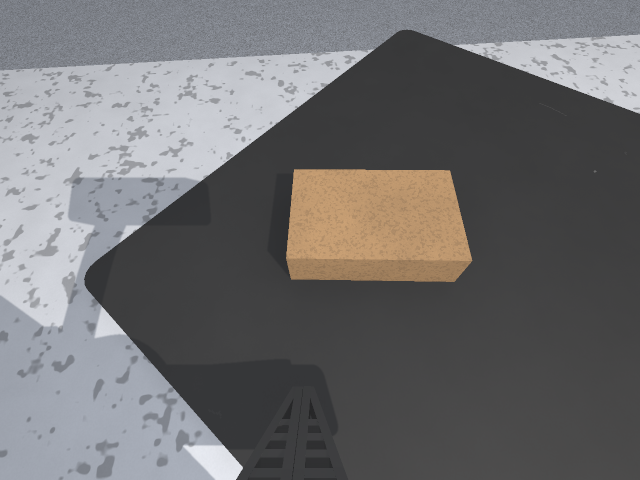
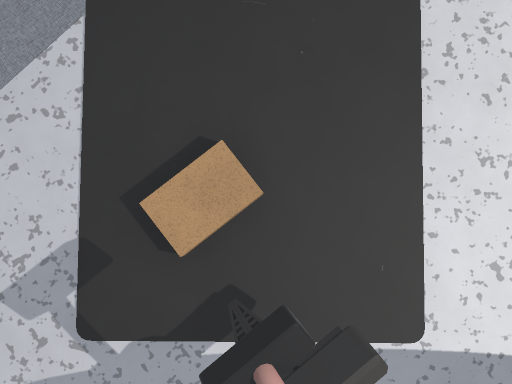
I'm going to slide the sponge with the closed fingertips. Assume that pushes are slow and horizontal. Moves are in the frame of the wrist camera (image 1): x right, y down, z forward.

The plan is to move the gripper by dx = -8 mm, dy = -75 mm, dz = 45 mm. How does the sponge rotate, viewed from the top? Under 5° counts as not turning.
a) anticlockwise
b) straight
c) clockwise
c
